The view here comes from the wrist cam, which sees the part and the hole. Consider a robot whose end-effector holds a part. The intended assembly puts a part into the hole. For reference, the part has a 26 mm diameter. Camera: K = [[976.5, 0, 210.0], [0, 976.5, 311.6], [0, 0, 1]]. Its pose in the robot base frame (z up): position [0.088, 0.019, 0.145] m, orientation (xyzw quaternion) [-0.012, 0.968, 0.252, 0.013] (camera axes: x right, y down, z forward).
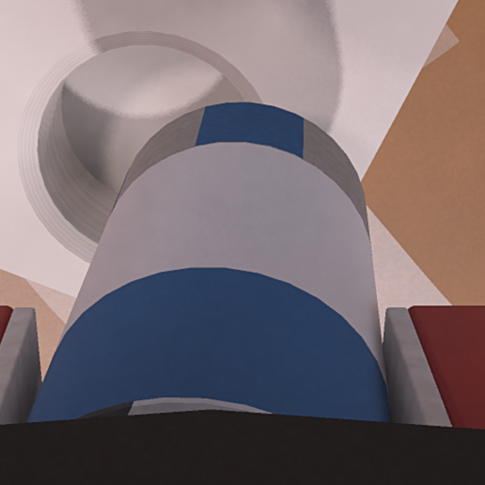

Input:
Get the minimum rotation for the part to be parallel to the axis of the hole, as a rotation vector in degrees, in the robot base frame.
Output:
[2, -3, 0]
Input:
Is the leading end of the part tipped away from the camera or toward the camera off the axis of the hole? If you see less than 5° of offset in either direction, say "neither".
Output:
neither
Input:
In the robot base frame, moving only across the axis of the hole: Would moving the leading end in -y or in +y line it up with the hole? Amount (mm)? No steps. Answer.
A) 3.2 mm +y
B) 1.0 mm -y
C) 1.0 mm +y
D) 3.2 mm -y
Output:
B
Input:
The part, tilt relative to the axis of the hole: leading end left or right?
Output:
right
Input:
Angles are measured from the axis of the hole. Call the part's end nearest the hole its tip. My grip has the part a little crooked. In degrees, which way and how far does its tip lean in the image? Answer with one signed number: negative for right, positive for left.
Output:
-3°
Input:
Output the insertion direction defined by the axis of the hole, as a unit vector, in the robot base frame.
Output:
[0.00, 0.00, -1.00]
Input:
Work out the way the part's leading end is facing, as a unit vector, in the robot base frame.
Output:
[-0.05, -0.04, -1.00]
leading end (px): (242, 219)
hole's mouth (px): (147, 163)
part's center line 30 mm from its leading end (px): (219, 384)
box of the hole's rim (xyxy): [34, 49, 260, 264]
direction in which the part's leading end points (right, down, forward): [0.09, -0.52, 0.85]
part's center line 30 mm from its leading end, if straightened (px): (240, 374)
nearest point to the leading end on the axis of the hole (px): (136, 208)
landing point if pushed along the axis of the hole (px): (242, 173)
